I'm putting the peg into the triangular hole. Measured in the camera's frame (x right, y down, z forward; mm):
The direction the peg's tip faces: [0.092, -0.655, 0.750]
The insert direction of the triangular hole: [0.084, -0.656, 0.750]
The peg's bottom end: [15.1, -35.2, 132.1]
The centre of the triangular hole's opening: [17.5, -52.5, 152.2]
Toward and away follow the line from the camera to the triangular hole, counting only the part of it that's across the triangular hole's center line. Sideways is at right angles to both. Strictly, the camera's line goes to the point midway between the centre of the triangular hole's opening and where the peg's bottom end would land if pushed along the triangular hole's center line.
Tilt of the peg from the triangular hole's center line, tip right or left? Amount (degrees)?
0°
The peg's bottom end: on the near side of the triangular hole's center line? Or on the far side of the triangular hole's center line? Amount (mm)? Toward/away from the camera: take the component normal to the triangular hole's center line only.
0 mm
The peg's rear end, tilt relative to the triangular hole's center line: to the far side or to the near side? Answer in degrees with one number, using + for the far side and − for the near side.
0
